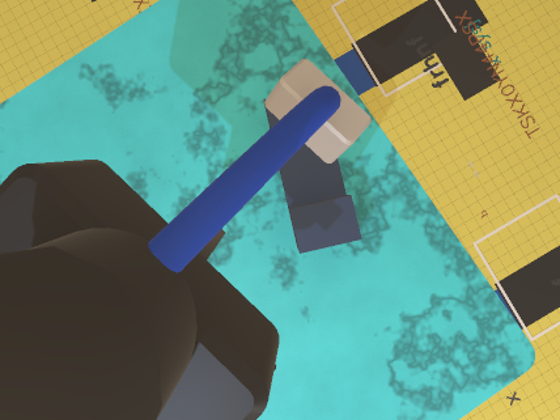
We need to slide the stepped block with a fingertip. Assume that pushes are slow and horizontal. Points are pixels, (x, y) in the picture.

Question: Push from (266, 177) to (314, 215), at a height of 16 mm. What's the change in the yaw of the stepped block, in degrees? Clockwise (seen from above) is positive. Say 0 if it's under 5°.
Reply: -23
